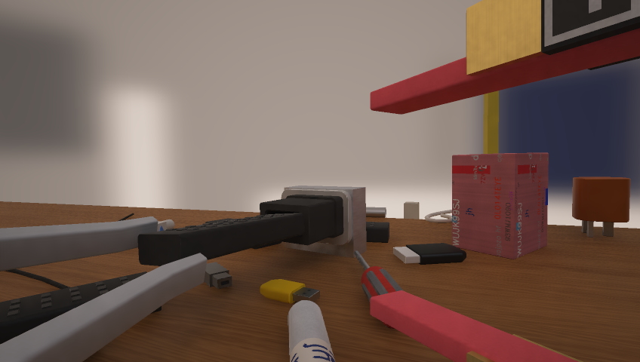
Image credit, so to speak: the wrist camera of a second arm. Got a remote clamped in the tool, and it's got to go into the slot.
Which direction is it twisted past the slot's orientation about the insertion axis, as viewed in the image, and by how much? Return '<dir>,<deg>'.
counterclockwise,5
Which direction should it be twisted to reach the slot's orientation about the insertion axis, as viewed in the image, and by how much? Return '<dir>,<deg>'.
clockwise,5
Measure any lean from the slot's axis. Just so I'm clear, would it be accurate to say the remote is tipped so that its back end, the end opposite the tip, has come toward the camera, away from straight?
Yes
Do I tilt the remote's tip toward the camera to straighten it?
Yes.
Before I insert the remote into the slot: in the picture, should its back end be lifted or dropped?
Dropped
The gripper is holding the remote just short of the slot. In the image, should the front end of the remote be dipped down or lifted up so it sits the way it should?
up
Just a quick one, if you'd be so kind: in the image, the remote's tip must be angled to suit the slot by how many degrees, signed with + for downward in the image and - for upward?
-2°
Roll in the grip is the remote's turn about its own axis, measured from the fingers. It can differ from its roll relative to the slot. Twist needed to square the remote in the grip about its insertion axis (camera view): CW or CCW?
CW
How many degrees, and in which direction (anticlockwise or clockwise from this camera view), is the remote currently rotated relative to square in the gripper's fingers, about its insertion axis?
26°, anticlockwise
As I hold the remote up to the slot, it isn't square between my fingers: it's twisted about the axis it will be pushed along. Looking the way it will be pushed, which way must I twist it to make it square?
Clockwise
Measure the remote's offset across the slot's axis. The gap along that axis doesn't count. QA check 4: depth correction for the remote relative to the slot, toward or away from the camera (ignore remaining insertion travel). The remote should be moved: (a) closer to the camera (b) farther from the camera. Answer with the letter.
b
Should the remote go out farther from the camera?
Yes
